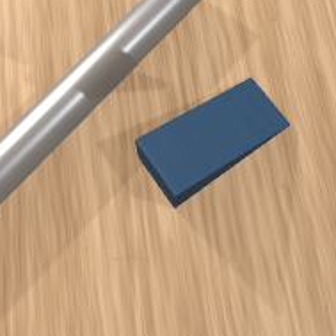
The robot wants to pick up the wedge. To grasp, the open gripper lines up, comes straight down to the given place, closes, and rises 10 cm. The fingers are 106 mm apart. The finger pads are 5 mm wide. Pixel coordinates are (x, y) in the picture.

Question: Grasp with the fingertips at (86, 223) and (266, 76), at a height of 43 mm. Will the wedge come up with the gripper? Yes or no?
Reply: No
